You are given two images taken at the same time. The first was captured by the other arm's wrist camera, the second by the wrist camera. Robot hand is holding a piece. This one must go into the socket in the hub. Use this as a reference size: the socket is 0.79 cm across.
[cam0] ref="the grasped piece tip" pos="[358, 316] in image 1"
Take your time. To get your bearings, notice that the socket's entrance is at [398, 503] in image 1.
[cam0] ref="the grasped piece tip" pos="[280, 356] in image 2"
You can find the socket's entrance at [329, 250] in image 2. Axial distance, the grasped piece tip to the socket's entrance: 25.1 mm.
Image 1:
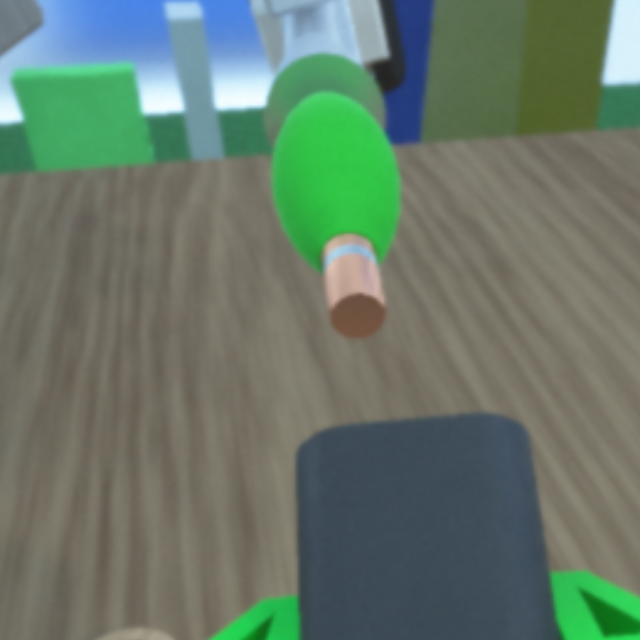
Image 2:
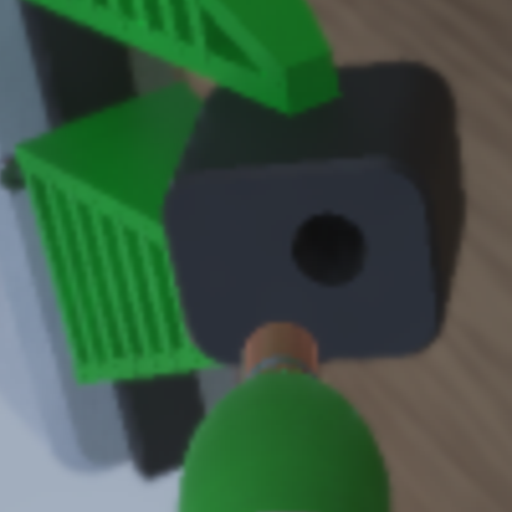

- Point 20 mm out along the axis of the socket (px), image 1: [386, 351]

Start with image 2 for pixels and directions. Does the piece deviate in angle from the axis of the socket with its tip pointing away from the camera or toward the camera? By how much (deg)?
Away, 9°

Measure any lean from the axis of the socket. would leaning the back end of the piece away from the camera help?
yes

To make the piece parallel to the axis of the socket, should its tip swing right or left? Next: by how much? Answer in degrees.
Right, 8°

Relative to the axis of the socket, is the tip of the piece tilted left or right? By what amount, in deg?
Left, 8°
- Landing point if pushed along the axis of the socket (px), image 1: [369, 503]
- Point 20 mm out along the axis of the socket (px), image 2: [299, 356]

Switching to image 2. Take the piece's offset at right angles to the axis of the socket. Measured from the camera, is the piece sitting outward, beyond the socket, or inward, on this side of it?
Inward
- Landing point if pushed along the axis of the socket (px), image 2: [320, 222]
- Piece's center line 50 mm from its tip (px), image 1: [322, 103]

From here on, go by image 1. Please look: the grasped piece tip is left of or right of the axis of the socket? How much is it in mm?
Left, 3.1 mm

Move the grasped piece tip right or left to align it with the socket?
Right

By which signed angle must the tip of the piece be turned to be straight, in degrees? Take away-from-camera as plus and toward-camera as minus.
+11°

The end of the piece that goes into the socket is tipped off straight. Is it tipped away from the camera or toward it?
toward
